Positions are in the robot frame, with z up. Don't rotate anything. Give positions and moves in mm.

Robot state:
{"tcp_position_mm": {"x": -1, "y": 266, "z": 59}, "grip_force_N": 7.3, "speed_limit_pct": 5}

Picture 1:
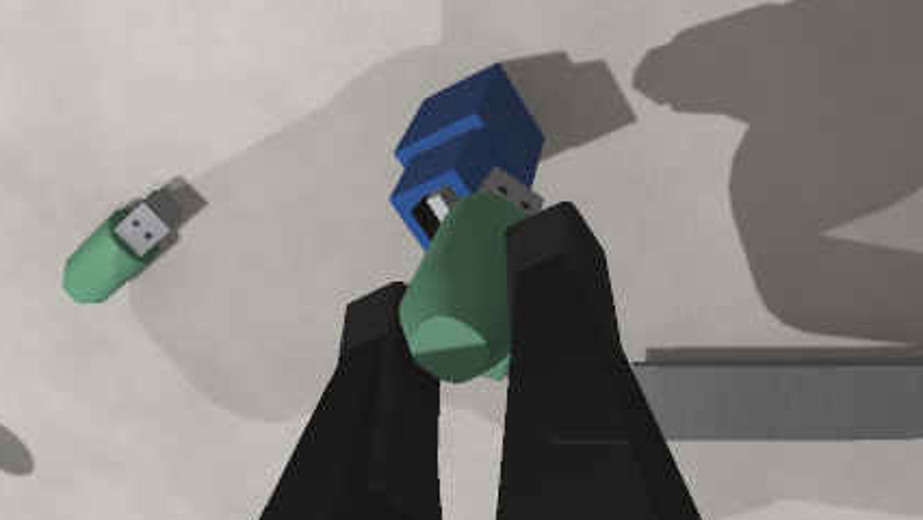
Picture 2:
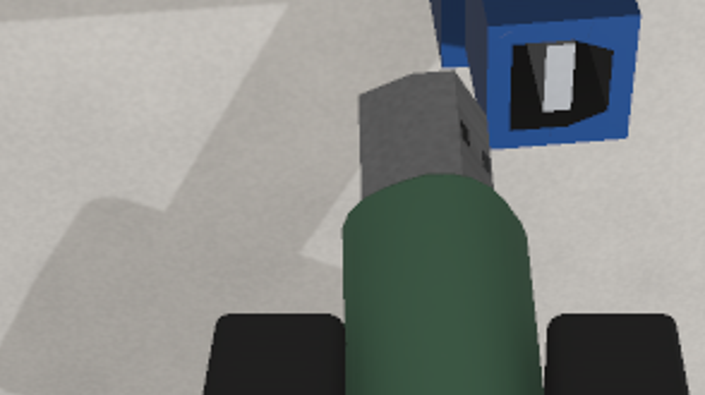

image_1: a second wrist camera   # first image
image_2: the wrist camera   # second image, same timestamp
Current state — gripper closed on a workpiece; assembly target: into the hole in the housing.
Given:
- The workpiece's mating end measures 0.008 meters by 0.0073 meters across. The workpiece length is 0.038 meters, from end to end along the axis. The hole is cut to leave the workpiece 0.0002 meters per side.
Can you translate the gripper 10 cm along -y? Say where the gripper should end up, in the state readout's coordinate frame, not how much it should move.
{"x": -1, "y": 166, "z": 59}
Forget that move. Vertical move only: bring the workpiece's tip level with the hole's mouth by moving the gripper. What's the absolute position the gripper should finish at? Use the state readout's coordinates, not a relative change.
{"x": -1, "y": 266, "z": 57}
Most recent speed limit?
5%
